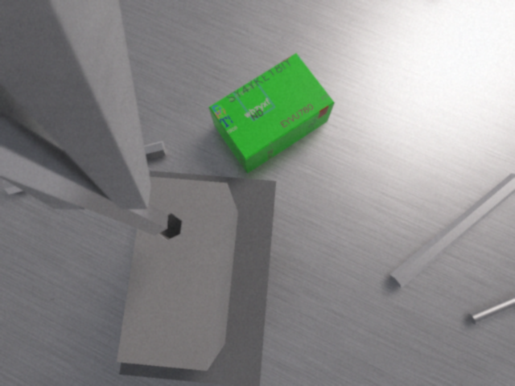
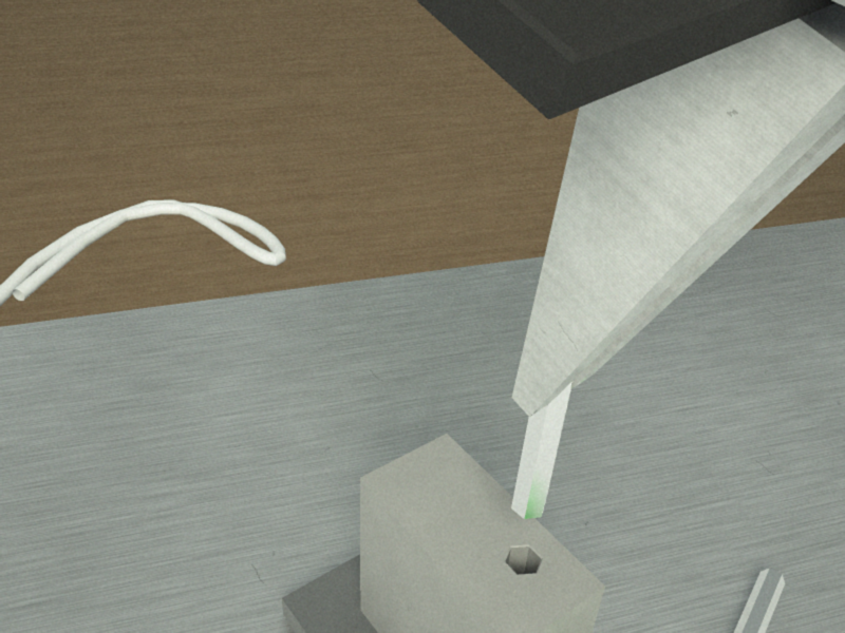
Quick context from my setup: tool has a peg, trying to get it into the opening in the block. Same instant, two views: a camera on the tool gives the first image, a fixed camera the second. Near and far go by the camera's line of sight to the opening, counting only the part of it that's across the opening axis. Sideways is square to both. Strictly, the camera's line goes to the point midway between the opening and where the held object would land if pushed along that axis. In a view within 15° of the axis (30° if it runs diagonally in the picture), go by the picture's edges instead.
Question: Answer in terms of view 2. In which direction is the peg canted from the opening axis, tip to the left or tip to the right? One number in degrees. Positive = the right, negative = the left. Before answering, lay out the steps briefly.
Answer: Tip at (528, 506)
20 mm back along its center line: (542, 439)
If it were straight, that would be at (539, 440)
The difference has a component of 2.2 px to the right
At about 5.03 px/mm, that's 2.2 / 5.03 = 0.4 mm
Its rear end leans asin(0.4 / 20) = 1° that way, so its tip points to the left
Answer: -1

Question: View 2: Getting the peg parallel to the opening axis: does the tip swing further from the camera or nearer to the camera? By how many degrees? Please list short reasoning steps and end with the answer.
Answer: Tip at (528, 506)
20 mm back along its center line: (542, 439)
If it were straight, that would be at (539, 440)
The difference has a component of 2.1 px further from the camera
At about 3.51 px/mm, that's 2.1 / 3.51 = 0.6 mm
Its rear end leans asin(0.6 / 20) = 2° that way, so its tip points nearer to the camera
Answer: 2° further
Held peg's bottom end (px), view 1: (155, 221)
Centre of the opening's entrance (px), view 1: (169, 226)
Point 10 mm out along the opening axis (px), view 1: (161, 222)
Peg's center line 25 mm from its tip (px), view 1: (121, 204)
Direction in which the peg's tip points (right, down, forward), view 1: [0.05, 0.22, 0.97]
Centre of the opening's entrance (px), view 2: (523, 559)
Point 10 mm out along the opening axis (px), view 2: (528, 531)
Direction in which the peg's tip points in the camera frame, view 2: [-0.08, 0.80, 0.60]
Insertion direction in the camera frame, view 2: [-0.05, 0.79, 0.62]
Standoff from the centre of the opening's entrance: 17.5 mm
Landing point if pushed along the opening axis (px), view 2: (519, 557)
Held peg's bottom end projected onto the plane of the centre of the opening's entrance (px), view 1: (170, 230)
